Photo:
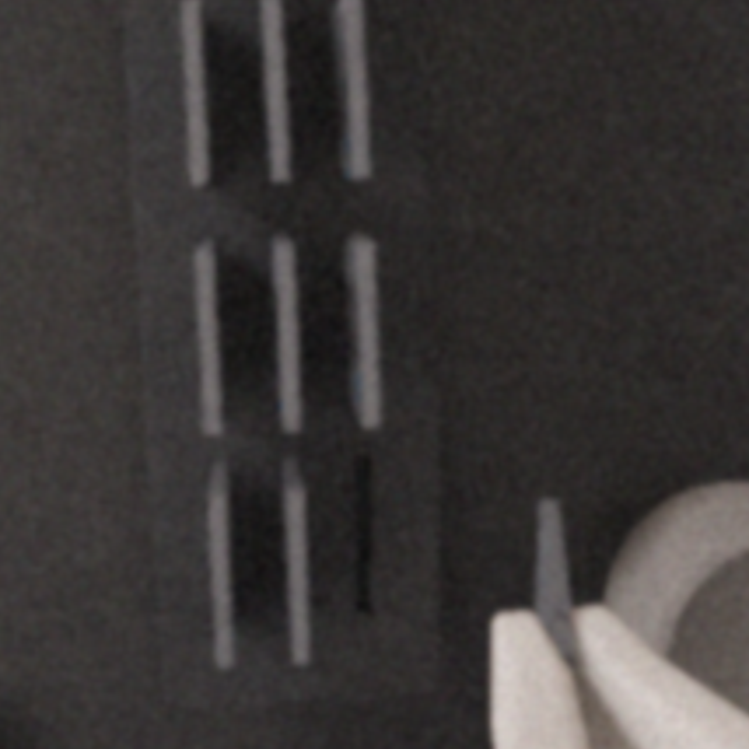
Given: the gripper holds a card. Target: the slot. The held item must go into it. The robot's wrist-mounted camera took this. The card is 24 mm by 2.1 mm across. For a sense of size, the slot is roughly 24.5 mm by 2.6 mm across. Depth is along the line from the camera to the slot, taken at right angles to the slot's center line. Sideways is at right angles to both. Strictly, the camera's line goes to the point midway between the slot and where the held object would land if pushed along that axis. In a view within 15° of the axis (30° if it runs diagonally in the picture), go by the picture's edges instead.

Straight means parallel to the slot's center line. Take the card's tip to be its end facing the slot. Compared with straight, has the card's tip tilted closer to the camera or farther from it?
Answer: Closer to the camera.

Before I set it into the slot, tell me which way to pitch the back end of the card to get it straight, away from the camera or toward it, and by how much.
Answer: Toward the camera by 11°

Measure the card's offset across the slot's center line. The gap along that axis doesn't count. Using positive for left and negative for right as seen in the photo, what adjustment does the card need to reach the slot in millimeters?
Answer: +19.6 mm

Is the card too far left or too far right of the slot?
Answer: right

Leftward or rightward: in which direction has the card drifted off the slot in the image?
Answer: Rightward

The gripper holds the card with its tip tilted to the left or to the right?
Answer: The tip is tilted to the right.

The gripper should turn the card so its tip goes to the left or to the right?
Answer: So the tip goes to the left.

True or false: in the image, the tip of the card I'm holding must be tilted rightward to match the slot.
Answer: False
